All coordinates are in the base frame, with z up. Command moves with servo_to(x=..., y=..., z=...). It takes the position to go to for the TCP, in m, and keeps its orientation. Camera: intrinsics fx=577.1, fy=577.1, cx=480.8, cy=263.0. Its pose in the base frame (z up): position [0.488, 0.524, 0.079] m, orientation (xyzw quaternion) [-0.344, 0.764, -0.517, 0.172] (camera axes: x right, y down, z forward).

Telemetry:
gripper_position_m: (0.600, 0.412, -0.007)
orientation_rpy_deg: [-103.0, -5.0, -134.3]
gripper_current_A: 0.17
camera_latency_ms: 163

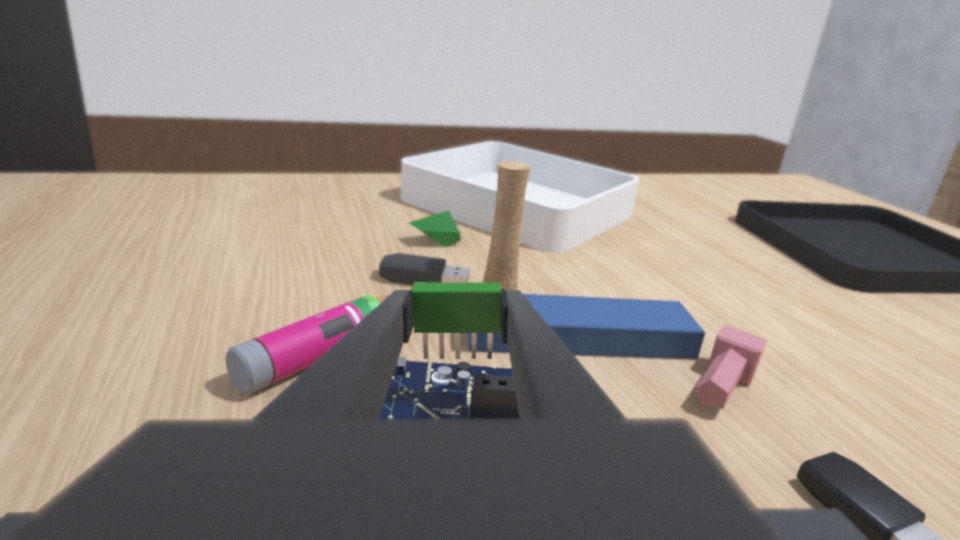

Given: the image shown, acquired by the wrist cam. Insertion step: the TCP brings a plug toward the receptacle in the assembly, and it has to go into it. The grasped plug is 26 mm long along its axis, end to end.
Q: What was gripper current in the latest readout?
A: 0.17 A
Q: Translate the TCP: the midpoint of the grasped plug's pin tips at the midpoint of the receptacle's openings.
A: servo_to(x=0.580, y=0.404, z=-0.009)
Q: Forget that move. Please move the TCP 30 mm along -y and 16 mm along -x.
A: servo_to(x=0.584, y=0.382, z=-0.007)
